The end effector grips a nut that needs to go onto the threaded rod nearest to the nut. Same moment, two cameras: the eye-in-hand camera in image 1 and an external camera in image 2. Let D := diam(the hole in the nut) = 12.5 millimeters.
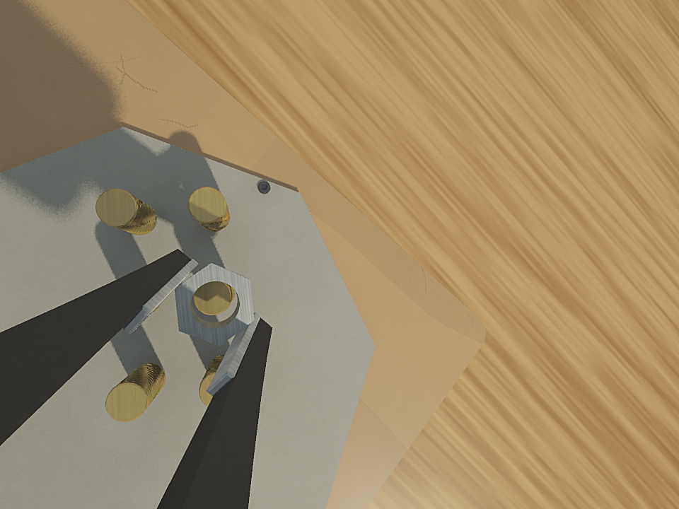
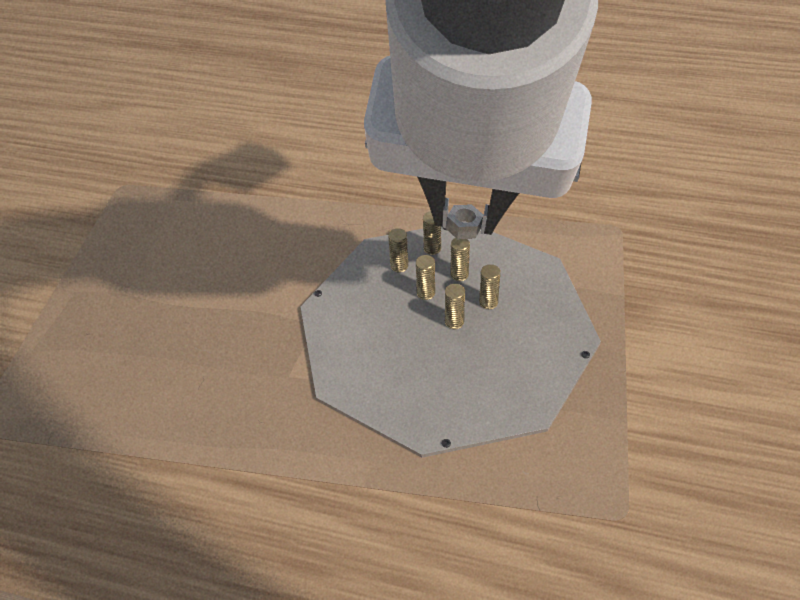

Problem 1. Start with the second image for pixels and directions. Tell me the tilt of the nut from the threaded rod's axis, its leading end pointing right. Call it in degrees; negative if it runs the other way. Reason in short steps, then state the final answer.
Leading end at (463, 228)
10 mm back along its center line: (465, 215)
If it were straight, that would be at (463, 215)
The difference has a component of 1.6 px right
At about 1.69 px/mm, that's 1.6 / 1.69 = 0.9 mm
Its rear end leans asin(0.9 / 10) = 5° that way, so its leading end points left
So: -5
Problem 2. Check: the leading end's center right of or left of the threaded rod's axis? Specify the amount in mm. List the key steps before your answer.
Leading end at (463, 228), threaded rod at (460, 242)
Gap along the axis ≈ 11.8 mm
Pushed straight on, it lands at (463, 242)
Its miss has a component of 2.8 px right
Scale that way ≈ 1.64 px/mm
Offset = 2.8 / 1.64 = 1.7 mm
So: Right, 1.7 mm
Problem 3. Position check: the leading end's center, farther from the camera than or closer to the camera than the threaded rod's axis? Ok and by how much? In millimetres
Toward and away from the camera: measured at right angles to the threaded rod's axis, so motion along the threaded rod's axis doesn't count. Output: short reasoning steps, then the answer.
Leading end at (463, 228), threaded rod at (460, 242)
Gap along the axis ≈ 11.8 mm
Pushed straight on, it lands at (463, 242)
Its miss has a component of 0.7 px farther from the camera
Scale that way ≈ 1.14 px/mm
Offset = 0.7 / 1.14 = 0.6 mm
So: Farther, 0.6 mm
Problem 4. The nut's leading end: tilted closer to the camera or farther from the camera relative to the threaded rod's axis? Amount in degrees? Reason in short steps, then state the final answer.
If it were straight, the nut would be seen about 47° from end-on
It's seen about 48° from end-on
Its rear end leans 48 - 47 = 1° farther from the camera, so its leading end points closer to the camera
So: Closer, 1°
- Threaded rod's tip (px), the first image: (212, 296)
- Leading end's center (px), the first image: (215, 300)
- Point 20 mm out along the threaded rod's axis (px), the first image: (205, 301)
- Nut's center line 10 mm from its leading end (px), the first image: (215, 304)
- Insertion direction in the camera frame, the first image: [-0.22, 0.05, 0.98]
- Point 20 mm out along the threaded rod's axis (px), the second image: (460, 218)
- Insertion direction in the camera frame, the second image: [0.04, 0.66, 0.75]
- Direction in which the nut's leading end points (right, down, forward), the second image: [-0.05, 0.67, 0.74]
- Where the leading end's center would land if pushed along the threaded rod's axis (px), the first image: (218, 298)
